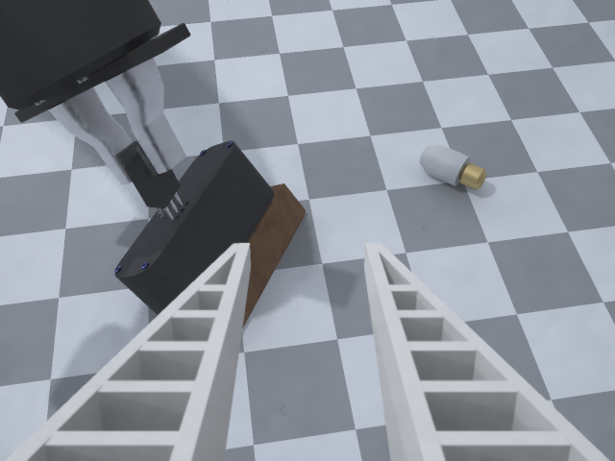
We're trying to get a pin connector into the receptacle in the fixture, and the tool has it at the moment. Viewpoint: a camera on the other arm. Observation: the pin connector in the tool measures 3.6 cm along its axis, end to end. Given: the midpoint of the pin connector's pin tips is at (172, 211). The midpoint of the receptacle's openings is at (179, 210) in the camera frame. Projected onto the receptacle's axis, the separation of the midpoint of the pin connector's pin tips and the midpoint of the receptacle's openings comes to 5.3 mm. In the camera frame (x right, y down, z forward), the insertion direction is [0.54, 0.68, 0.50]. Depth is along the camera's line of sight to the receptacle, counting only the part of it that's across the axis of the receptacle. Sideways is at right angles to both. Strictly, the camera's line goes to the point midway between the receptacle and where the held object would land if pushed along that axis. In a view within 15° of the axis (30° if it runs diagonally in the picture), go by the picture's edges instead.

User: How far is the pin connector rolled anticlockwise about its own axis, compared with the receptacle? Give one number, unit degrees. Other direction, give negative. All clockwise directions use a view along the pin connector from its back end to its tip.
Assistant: 4

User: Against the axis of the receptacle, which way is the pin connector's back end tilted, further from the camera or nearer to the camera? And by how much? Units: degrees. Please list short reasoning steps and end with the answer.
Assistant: If it were straight, the pin connector would be seen about 69° from end-on
It's seen about 53° from end-on
Its back end leans 69 - 53 = 16° nearer to the camera, so its tip points further from the camera
Final answer: nearer, 16 deg

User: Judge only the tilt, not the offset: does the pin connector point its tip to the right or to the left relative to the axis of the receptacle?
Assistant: left

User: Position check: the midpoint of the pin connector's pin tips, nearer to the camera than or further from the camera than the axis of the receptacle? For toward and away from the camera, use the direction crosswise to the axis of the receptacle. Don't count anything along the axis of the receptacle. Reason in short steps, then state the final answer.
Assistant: Tip at (172, 211), receptacle at (179, 210)
Gap along the axis ≈ 5.3 mm
Pushed straight in, it lands at (179, 218)
Its miss has a component of 5.7 px nearer to the camera
Scale that way ≈ 0.71 px/mm
Offset = 5.7 / 0.71 = 8.0 mm
Final answer: nearer
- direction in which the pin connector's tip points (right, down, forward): [0.25, 0.68, 0.69]
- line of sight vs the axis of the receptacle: 69 deg
